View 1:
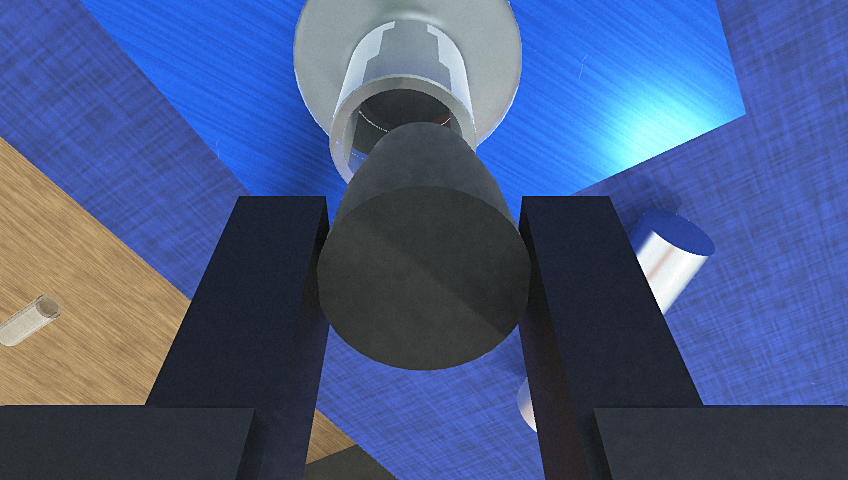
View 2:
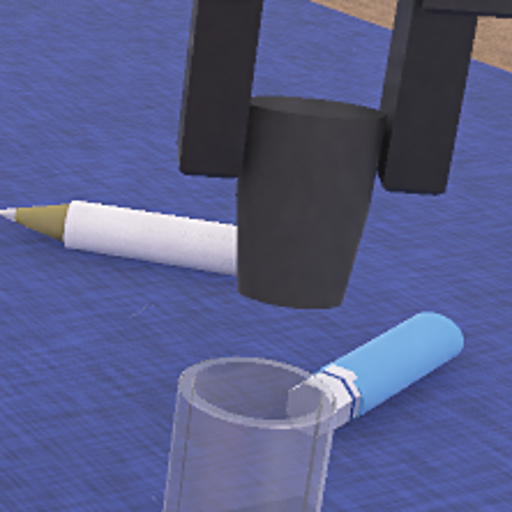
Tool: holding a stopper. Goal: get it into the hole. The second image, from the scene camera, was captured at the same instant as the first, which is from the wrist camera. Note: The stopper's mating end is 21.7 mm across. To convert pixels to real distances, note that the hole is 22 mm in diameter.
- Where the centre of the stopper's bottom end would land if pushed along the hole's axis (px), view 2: [276, 383]
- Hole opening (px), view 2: [257, 389]
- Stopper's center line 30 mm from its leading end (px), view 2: [313, 118]
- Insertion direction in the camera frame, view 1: [0.00, -0.59, 0.81]
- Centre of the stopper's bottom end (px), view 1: [421, 176]
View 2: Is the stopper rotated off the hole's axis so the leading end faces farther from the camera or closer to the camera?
Closer
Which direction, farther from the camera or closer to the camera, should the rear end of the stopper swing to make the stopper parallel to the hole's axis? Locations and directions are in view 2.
Closer
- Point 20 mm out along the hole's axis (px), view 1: [399, 206]
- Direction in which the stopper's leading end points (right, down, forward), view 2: [-0.08, 0.97, 0.25]
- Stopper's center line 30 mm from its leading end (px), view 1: [424, 277]
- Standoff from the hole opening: 16 mm
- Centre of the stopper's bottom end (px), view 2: [289, 295]
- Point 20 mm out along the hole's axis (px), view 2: [272, 281]
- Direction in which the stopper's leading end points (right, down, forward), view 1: [-0.01, -0.46, 0.89]
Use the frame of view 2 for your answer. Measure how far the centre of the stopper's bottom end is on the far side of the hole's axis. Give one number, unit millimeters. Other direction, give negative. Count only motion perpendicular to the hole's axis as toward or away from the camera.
4
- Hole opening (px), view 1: [402, 146]
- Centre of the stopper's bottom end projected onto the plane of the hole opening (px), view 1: [422, 130]
